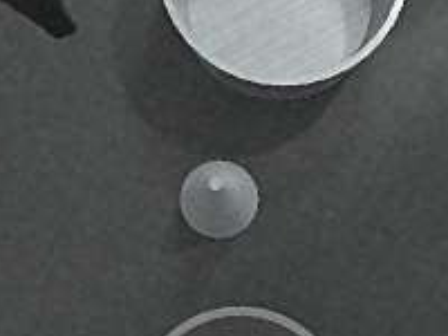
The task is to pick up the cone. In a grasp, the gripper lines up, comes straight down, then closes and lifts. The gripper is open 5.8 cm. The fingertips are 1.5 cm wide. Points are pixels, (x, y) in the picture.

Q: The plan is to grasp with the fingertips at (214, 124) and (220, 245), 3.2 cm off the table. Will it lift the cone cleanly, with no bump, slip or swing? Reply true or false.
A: true
